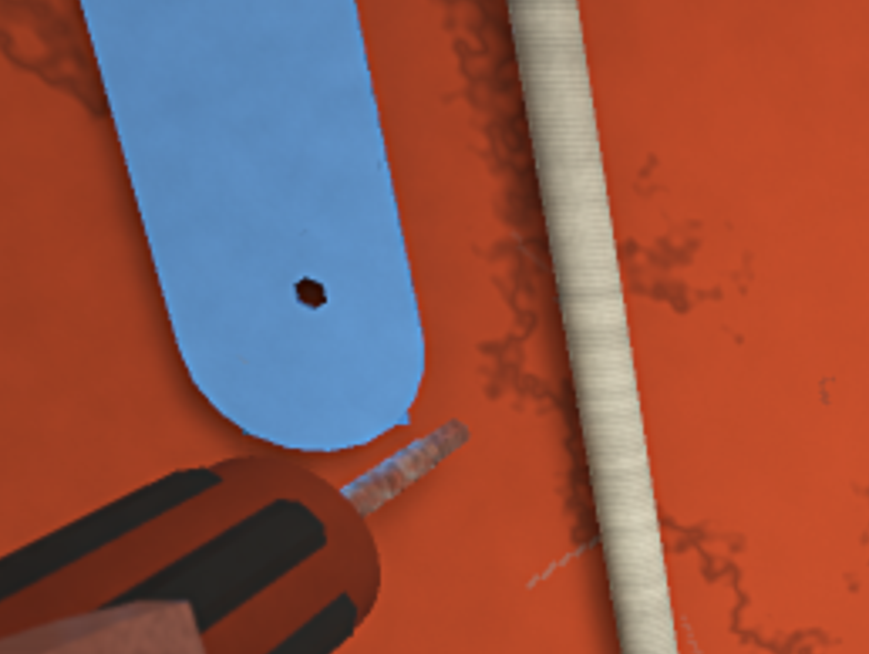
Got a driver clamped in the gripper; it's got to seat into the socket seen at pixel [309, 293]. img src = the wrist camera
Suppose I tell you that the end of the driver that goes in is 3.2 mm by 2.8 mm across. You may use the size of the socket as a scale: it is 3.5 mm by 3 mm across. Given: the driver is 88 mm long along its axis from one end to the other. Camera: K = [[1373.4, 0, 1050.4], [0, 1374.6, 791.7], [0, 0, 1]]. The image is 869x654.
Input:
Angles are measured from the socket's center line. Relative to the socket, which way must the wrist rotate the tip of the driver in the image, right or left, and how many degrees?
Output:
Left, 17.1 degrees
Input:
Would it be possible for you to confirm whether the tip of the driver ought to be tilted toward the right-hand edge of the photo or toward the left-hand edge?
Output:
It ought to be tilted toward the left-hand edge.
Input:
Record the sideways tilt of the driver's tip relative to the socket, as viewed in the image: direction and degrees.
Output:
Right, 17.1°
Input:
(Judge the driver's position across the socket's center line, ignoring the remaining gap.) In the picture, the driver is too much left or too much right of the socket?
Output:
Too much right
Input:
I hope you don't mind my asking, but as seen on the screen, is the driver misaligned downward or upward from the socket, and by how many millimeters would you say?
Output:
Downward, 15 mm
